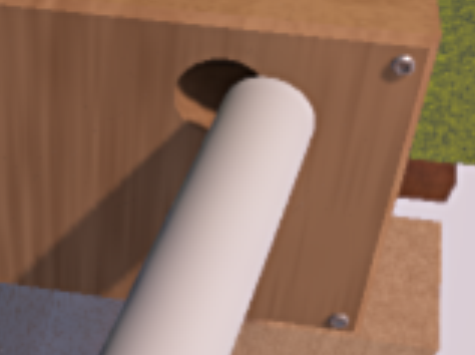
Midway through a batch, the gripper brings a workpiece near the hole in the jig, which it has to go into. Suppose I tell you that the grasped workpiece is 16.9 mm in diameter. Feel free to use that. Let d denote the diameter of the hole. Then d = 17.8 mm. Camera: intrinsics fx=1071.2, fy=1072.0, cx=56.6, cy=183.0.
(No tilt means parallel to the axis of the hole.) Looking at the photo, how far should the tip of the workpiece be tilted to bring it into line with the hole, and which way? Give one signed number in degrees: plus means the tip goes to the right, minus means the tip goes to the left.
-11°

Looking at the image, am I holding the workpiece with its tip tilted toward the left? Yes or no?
No

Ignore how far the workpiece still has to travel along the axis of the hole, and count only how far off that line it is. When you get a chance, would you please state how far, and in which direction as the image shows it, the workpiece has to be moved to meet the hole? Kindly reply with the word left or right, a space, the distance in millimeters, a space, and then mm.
left 8.7 mm

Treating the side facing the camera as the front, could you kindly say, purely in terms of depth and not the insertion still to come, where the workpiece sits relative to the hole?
In front of it

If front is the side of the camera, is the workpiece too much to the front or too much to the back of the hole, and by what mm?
Too much to the front, 2.2 mm.

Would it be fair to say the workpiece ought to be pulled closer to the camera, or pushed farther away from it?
pushed
